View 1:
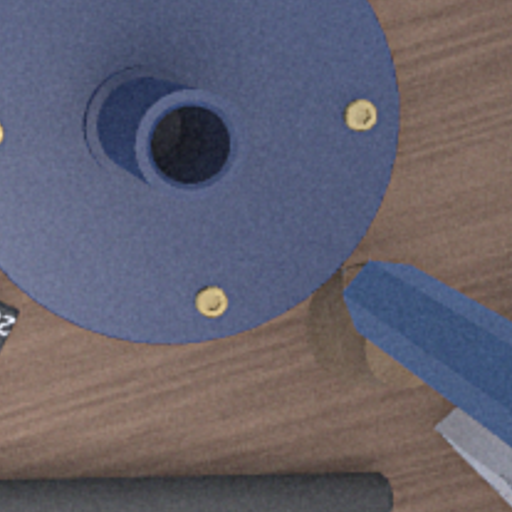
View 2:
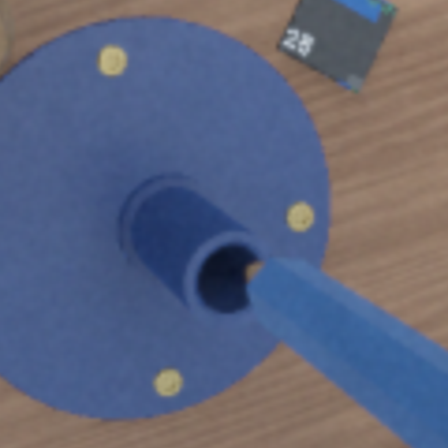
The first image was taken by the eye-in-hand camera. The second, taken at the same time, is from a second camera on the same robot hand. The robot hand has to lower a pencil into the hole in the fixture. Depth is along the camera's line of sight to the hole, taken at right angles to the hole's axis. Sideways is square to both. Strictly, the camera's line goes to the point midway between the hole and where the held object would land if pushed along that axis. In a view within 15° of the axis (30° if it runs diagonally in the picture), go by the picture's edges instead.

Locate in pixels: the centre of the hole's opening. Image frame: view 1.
[191, 145]

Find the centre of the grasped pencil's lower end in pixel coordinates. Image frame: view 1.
[345, 272]

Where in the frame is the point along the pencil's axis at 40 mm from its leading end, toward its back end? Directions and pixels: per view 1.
[484, 363]

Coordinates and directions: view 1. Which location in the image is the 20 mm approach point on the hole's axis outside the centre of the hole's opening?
[224, 159]

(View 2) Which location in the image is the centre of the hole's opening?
[232, 280]

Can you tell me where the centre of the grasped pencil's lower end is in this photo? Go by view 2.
[249, 268]

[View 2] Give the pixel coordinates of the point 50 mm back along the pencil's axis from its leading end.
[394, 372]

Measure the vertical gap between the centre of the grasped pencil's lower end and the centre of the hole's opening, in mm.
38.0 mm

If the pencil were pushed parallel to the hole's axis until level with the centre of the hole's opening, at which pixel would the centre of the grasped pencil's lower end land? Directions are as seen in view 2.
[174, 208]

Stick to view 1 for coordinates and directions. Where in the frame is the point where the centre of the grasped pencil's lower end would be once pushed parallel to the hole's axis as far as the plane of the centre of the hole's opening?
[262, 227]

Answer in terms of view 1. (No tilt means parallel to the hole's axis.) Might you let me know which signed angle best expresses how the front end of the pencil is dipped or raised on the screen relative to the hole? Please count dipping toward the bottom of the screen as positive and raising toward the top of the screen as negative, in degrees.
-1.8°

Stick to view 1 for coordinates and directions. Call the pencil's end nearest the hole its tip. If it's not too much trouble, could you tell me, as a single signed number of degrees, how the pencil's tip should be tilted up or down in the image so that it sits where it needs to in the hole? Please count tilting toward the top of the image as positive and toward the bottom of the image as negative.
-1.8°

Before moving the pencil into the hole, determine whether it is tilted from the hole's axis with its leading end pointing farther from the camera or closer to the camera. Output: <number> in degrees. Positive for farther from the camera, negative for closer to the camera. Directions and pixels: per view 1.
-1.7

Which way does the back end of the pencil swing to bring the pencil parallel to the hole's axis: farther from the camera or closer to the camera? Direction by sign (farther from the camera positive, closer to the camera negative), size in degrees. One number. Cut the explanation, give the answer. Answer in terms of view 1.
-1.7

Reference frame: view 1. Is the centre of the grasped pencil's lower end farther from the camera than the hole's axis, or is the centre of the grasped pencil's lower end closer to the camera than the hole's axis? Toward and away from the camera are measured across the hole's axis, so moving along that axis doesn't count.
farther

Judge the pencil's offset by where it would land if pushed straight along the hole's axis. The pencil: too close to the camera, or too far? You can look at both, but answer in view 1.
Too far

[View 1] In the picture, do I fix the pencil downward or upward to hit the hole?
Fix it upward in the picture.

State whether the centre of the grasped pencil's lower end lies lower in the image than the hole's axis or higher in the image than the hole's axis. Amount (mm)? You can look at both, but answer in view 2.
higher, 13.0 mm

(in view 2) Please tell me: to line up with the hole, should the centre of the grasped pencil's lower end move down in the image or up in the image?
down
